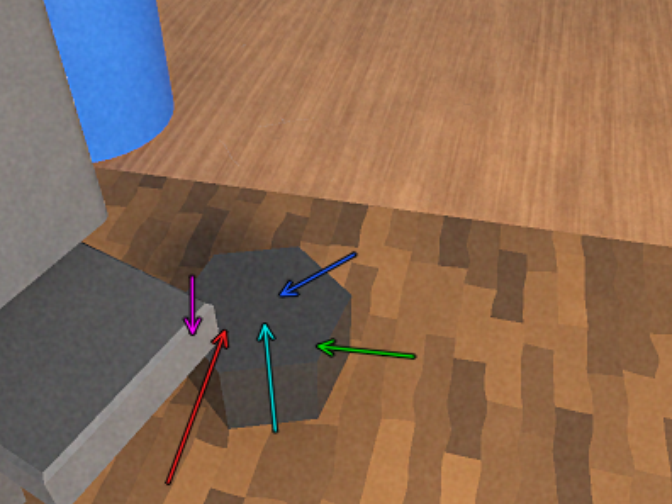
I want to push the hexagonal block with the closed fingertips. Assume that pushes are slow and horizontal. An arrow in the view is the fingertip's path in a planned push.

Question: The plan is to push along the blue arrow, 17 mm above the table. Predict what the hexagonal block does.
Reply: It slides, and turns counterclockwise by about 15° (seen from above).
